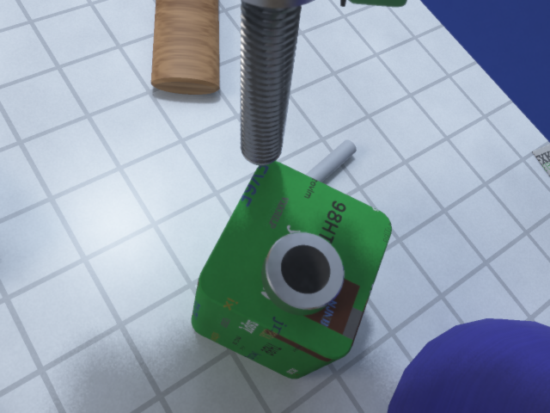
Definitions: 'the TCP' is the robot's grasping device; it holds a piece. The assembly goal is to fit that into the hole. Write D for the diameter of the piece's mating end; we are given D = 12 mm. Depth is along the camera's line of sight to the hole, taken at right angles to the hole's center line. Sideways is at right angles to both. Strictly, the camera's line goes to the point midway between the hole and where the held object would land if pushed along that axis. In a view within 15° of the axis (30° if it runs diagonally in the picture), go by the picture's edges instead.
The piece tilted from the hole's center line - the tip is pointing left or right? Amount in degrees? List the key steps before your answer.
Tip at [261, 148]
30 mm back along its center line: [266, 76]
If it were straight, that would be at [282, 79]
The difference has a component of 16.2 px left
At about 4.39 px/mm, that's 16.2 / 4.39 = 3.7 mm
Its rear end leans asin(3.7 / 30) = 7° that way, so its tip points right
Final answer: right, 7°

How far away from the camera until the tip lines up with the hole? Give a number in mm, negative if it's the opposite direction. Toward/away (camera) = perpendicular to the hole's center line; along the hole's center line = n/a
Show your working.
Tip at [261, 148], hole at [305, 268]
Gap along the axis ≈ 0.8 mm
Pushed straight in, it lands at [260, 150]
Its miss has a component of 86.9 px farther from the camera
Scale that way ≈ 3.28 px/mm
Offset = 86.9 / 3.28 = 26.5 mm
Final answer: -26.5
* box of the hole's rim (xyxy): [280, 245, 330, 293]
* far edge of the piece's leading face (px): [269, 133]
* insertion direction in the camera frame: [-0.19, 0.42, 0.89]
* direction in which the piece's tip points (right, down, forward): [-0.06, 0.44, 0.90]
